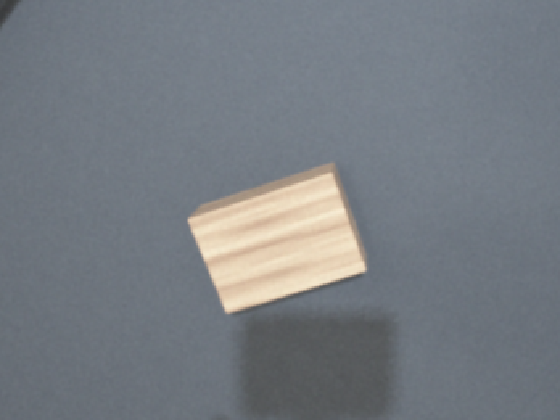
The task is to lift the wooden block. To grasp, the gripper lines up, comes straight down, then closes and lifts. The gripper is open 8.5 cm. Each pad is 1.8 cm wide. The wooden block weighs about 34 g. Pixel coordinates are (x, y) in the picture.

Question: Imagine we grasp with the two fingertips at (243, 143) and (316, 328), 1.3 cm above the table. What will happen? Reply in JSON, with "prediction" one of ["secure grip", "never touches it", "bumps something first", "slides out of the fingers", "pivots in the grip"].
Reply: {"prediction": "secure grip"}
